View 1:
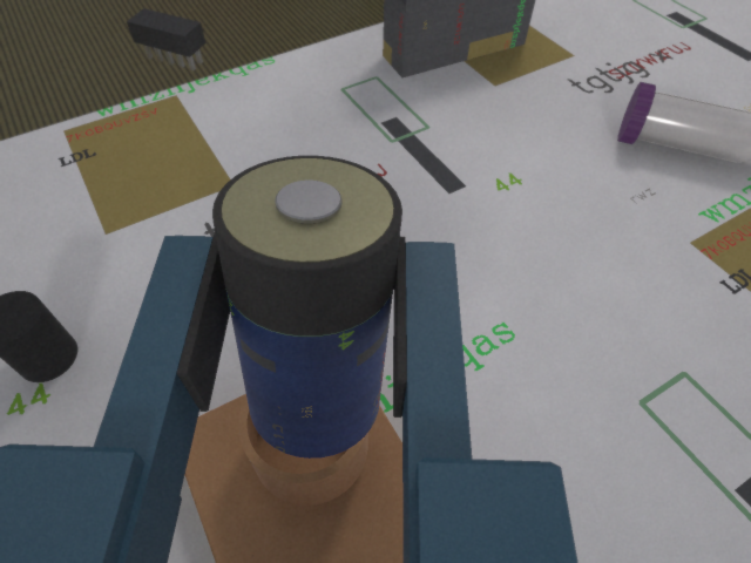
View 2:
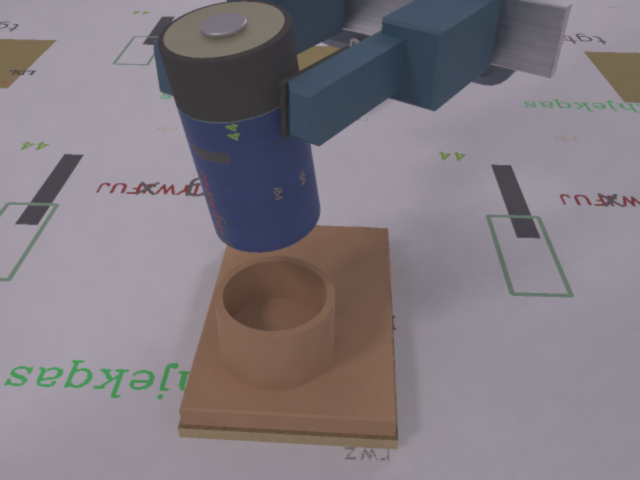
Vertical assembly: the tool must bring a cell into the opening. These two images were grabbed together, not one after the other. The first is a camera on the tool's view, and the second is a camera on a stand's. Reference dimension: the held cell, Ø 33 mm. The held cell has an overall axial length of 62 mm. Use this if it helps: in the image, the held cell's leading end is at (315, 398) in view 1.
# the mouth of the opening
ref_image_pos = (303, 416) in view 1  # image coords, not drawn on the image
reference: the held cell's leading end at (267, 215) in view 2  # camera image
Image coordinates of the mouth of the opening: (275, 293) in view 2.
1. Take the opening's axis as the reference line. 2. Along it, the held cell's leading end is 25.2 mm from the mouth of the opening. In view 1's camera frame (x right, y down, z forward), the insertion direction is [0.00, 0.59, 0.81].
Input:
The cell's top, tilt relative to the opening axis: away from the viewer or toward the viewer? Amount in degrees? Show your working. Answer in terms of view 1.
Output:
Bottom at (315, 398)
50 mm back along its center line: (310, 251)
If it were straight, that would be at (293, 282)
The difference has a component of 29.6 px away from the viewer
At about 4.25 px/mm, that's 29.6 / 4.25 = 7.0 mm
Its top leans asin(7.0 / 50) = 8° that way, so its bottom points toward the viewer
=> Away, 8 degrees
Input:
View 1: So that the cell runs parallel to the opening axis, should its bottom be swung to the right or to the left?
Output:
Right
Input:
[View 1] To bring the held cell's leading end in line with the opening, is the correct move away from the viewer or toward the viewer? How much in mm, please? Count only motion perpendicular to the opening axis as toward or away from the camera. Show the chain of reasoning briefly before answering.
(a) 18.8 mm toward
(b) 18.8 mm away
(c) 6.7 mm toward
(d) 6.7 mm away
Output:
View 1: bottom at (315, 398), opening at (303, 416)
View 2: bottom at (267, 215), opening at (275, 293)
Let g be the gap along the axis, d the offset away from view 1's camera, and s the offset to the right in view 1
s ≈ 4.1 mm
In view 1 it looks 3.6 mm out along the axis: 0.39 g + 0.92 d - 0.03 s = 3.6
In view 2 it looks 23.9 mm out along the axis: 0.74 g - 0.62 d + 0.25 s = 23.9
Solving: g = 25.3 mm, d = -6.7 mm
=> d
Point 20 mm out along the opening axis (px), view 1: (296, 387)
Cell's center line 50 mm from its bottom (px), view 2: (233, 68)
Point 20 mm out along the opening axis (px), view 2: (272, 244)
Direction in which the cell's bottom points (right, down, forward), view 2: [0.12, 0.73, 0.68]
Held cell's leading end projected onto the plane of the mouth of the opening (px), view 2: (270, 278)
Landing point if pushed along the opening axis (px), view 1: (321, 434)
